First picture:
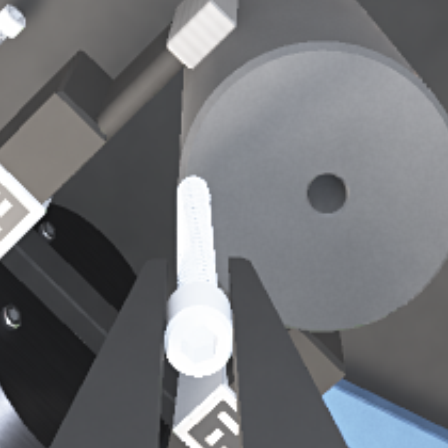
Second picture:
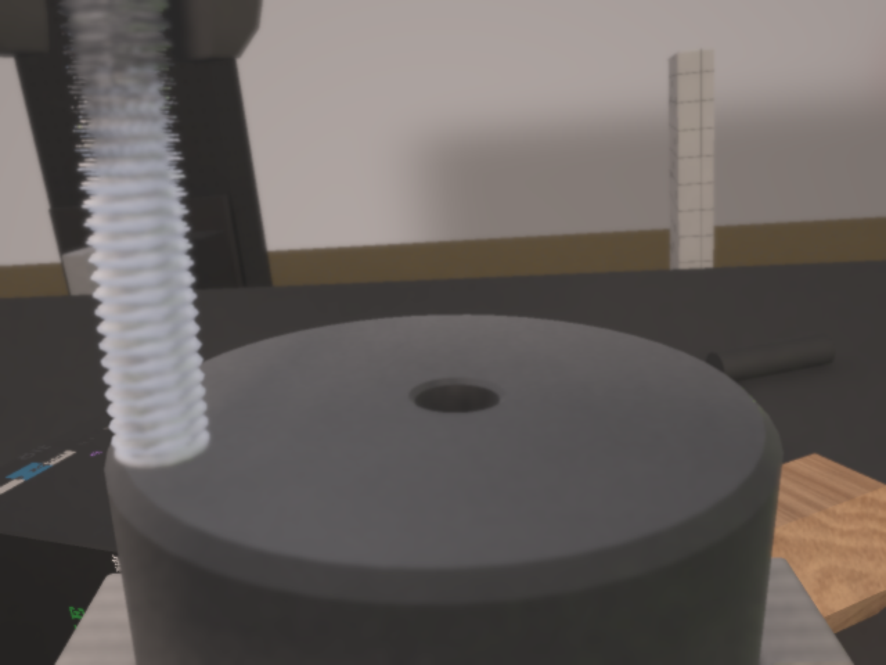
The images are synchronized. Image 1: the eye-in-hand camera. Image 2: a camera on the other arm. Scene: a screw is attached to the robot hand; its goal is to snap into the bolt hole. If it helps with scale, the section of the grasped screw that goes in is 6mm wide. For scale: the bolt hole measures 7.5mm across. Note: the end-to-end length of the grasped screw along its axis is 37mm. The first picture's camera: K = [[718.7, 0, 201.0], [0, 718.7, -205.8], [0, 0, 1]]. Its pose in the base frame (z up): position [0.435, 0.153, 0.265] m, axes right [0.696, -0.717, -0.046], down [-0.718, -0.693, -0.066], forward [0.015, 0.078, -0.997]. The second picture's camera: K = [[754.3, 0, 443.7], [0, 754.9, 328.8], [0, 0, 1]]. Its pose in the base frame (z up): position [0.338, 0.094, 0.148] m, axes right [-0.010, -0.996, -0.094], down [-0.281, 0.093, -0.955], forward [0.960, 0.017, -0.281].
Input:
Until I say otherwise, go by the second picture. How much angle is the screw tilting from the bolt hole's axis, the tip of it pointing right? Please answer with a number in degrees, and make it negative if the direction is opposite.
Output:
-1
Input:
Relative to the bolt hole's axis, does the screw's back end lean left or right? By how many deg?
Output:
Right, 1°
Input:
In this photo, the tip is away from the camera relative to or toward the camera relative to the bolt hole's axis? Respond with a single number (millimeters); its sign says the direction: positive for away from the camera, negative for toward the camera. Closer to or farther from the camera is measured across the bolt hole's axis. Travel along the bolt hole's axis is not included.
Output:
-12.6
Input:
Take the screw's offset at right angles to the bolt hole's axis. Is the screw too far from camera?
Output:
No
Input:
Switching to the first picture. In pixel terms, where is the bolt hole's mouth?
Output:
(327,195)
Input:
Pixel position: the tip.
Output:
(193,191)
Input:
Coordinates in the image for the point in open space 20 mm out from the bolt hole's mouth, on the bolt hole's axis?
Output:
(350,263)
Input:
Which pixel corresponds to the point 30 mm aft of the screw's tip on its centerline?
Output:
(197,304)
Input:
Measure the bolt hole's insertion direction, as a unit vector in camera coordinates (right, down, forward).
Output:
[-0.01, 0.01, 1.00]
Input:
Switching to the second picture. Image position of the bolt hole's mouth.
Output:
(457,394)
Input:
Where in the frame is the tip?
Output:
(162,450)
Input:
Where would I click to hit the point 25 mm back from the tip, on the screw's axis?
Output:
(118,44)
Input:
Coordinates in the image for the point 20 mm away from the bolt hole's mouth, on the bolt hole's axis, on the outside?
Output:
(452,158)
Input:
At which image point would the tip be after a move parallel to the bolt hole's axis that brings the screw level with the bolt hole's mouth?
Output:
(168,488)
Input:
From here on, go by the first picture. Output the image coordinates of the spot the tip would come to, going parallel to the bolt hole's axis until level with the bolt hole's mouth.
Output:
(193,183)
